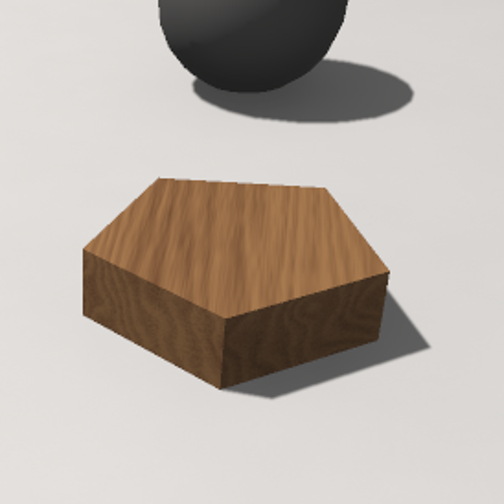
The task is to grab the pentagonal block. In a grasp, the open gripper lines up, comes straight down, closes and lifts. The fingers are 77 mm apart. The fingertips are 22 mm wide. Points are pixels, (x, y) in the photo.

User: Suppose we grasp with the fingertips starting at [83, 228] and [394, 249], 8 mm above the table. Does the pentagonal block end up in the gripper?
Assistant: Yes
